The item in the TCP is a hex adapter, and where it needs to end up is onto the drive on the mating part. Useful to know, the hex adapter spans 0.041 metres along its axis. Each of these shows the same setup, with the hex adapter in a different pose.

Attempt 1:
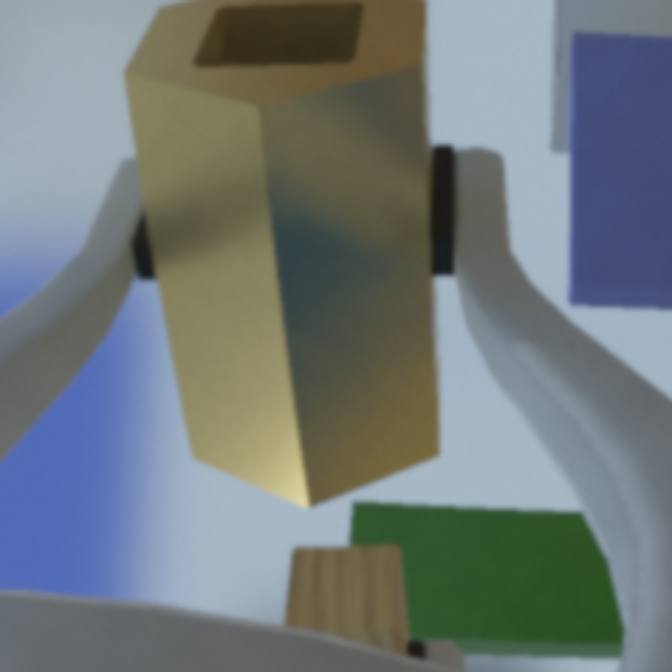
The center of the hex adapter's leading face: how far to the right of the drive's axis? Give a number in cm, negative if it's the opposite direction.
0.0

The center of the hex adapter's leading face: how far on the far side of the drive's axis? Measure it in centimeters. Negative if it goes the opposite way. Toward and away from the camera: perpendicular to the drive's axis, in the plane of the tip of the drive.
0.0
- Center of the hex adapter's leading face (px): (320, 413)
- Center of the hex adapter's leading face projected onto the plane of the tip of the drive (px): (343, 586)
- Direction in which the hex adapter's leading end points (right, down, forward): [-0.03, 0.87, 0.50]
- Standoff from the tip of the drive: 2.6 cm

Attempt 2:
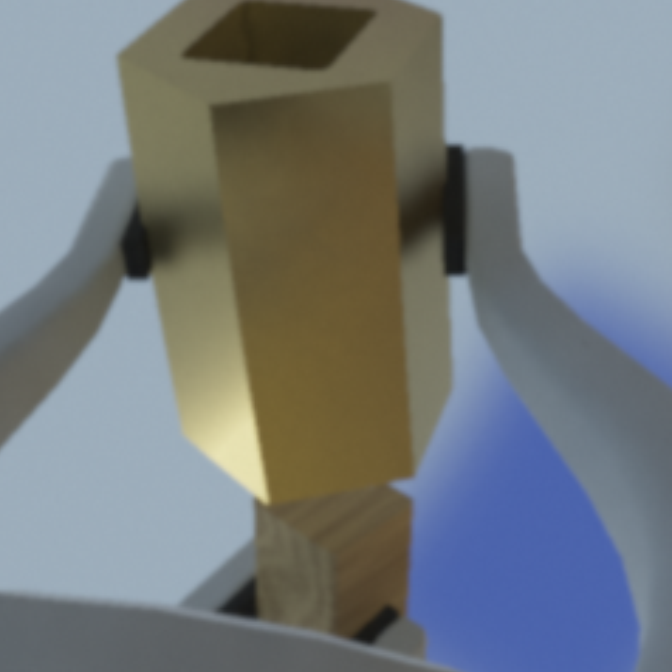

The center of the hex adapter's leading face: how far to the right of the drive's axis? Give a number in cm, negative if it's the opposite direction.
-0.2

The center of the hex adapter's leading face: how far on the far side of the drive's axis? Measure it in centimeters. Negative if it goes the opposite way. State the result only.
-0.2
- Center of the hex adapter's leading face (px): (319, 413)
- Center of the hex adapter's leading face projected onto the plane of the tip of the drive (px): (319, 510)
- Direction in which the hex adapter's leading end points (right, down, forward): [-0.03, 0.87, 0.50]
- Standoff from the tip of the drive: 1.3 cm

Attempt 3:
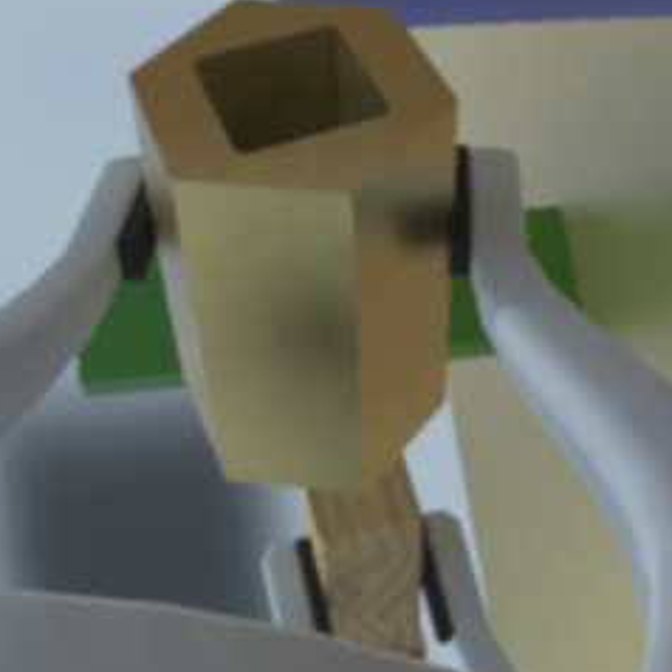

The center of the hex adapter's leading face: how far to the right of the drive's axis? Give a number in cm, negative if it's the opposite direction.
-0.4

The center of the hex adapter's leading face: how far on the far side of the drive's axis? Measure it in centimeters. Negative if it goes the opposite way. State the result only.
-0.3
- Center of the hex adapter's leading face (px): (313, 393)
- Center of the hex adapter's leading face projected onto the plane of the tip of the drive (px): (323, 510)
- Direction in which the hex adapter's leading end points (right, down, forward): [-0.10, 0.73, 0.68]
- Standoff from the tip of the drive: 2.3 cm

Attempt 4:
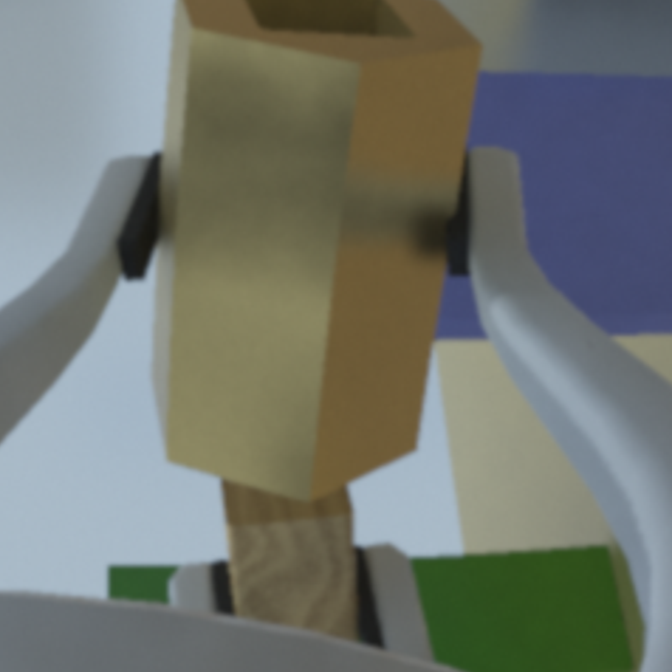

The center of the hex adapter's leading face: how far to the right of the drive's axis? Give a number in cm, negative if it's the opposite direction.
0.0
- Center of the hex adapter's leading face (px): (280, 417)
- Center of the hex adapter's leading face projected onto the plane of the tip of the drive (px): (283, 479)
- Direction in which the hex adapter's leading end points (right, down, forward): [-0.19, 0.91, 0.36]
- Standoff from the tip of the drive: 0.8 cm

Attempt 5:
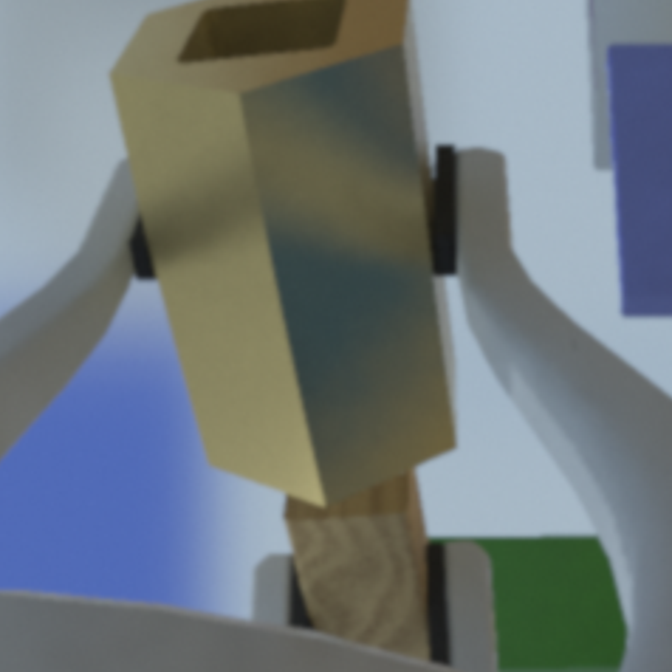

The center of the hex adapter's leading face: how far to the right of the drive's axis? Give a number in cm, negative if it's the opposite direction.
0.0

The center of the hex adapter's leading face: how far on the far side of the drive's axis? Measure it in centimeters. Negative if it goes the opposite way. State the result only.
0.0
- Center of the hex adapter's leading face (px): (336, 415)
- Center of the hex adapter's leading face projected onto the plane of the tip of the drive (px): (349, 474)
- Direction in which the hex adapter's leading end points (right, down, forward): [0.06, 0.88, 0.47]
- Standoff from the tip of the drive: 0.8 cm

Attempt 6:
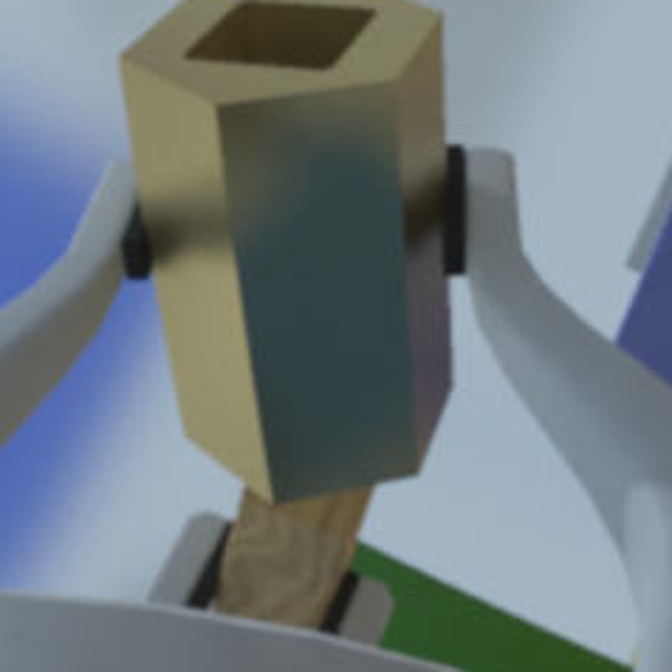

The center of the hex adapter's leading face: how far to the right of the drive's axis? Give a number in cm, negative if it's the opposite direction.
-0.1

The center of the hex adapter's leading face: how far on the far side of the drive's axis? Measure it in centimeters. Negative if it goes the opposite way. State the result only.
-0.6
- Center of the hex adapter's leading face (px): (320, 413)
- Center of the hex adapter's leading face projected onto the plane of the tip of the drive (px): (290, 513)
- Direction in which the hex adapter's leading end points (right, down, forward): [-0.03, 0.87, 0.50]
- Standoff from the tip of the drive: 1.4 cm
